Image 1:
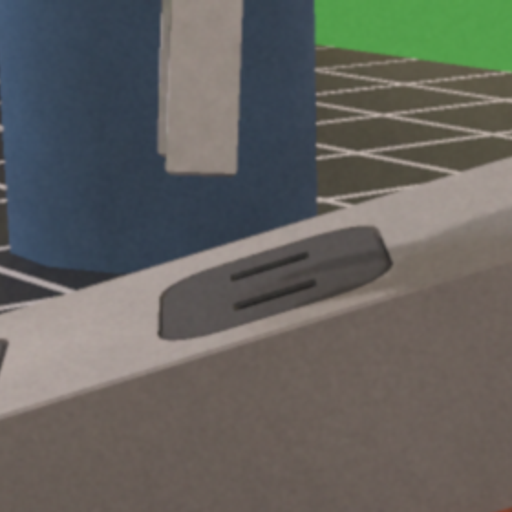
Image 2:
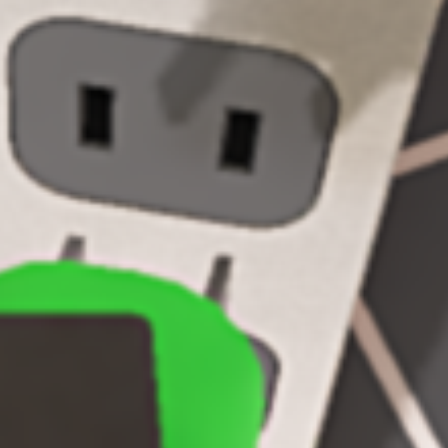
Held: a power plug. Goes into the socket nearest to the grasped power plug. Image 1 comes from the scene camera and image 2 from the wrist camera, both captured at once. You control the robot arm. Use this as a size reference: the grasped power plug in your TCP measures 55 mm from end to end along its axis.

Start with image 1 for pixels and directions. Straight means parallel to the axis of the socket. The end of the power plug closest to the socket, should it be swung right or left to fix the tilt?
It should be swung right.

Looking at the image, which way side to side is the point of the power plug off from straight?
Left

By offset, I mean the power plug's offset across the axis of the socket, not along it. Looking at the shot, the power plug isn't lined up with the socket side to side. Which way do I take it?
Right

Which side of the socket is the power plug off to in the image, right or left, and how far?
Left, 3.6 mm

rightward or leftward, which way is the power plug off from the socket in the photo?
leftward

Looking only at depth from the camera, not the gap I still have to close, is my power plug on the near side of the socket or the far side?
It's on the near side.

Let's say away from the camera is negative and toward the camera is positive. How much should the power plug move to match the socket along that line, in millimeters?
-0.9 mm

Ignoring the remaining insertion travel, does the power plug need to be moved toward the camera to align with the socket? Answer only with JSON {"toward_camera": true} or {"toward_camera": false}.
{"toward_camera": false}
